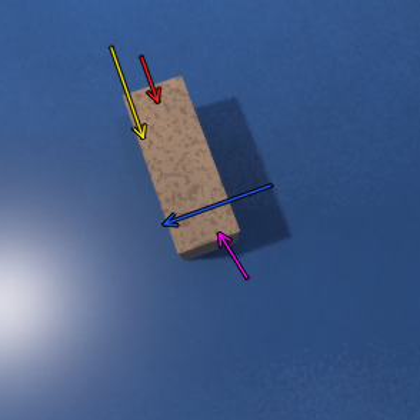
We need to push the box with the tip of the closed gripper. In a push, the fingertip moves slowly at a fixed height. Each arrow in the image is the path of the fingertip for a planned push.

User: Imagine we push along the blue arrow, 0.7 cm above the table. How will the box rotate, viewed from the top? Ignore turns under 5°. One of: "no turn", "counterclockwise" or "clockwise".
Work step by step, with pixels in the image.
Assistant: The push goes from [270, 185] to [164, 223].
In the image, it goes mostly left.
The center of mass is at [183, 173]. Projected to the push's height, it's at [185, 179].
The push's line passes below the center of mass.
Pushing left, below the center of mass, turns it clockwise.
Answer: clockwise
